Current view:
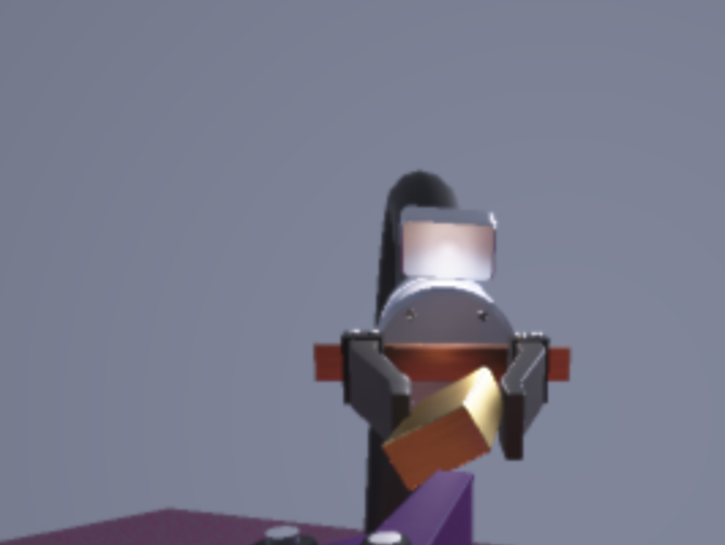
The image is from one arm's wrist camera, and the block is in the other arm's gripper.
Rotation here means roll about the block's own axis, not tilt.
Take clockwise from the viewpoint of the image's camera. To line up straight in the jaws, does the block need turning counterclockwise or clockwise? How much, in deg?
29° clockwise

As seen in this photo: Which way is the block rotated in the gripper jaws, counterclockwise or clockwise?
Counterclockwise

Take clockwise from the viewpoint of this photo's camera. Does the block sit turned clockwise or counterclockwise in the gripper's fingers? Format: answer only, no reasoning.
Counterclockwise
